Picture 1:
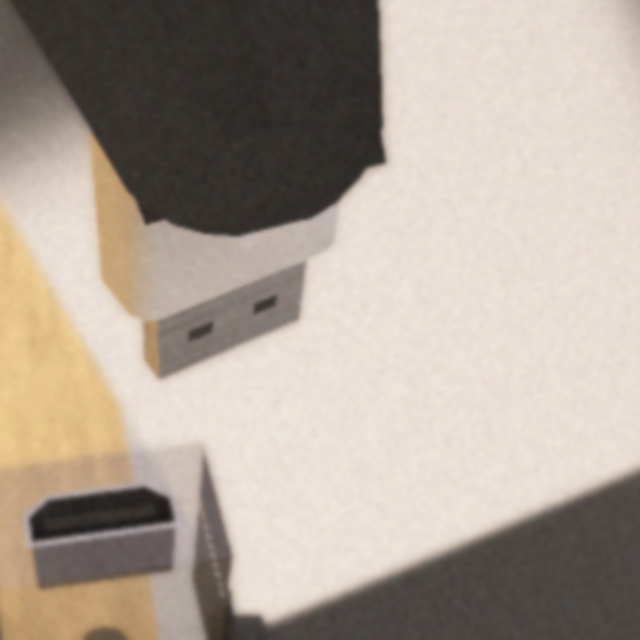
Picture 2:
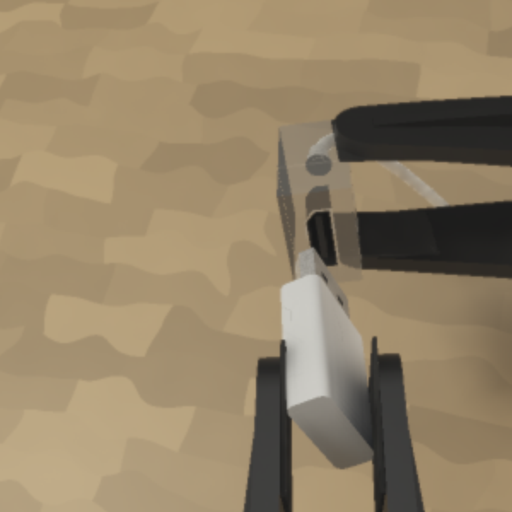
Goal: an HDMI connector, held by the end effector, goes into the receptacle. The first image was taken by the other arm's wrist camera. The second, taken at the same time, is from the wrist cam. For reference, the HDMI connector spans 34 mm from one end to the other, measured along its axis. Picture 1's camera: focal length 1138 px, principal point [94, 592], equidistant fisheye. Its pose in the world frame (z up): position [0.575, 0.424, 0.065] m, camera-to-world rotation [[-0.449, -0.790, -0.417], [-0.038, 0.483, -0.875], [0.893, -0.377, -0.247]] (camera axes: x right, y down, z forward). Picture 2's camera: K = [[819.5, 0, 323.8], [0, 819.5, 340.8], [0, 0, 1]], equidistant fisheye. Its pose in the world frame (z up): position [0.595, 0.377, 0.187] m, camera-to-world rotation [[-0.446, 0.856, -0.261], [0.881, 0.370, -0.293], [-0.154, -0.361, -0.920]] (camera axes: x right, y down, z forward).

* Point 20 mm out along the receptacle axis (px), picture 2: [324, 305]
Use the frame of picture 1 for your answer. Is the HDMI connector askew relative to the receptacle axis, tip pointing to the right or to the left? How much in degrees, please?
1.6 degrees right
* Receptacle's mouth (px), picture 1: [100, 512]
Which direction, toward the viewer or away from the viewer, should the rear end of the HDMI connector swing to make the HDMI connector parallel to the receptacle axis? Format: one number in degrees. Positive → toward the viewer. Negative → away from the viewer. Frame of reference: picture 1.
-2.4
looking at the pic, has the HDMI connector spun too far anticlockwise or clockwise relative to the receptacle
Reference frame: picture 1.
anticlockwise
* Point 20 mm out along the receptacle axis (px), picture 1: [95, 378]
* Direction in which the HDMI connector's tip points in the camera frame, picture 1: [0.06, 0.49, 0.87]
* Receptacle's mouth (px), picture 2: [321, 239]
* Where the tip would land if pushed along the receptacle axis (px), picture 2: [316, 198]
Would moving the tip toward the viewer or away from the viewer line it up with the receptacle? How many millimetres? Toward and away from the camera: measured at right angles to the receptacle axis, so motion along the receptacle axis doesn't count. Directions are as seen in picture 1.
1.8 mm toward
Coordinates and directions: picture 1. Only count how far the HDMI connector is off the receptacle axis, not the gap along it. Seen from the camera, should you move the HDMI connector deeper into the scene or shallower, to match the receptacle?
Shallower
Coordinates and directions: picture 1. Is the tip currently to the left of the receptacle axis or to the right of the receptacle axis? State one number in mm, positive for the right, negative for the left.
10.4
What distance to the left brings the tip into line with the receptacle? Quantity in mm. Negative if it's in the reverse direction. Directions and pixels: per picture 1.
10.4
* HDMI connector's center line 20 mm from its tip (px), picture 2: [326, 362]
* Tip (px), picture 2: [319, 277]
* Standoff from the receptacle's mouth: 23.9 mm
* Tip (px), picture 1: [217, 335]
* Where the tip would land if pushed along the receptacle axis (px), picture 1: [203, 501]
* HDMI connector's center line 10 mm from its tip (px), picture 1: [220, 250]
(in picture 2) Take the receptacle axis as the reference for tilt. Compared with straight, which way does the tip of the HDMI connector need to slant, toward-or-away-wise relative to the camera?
Away from the camera
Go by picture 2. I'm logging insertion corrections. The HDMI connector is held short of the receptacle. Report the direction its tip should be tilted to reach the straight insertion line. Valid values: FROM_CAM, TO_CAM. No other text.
FROM_CAM
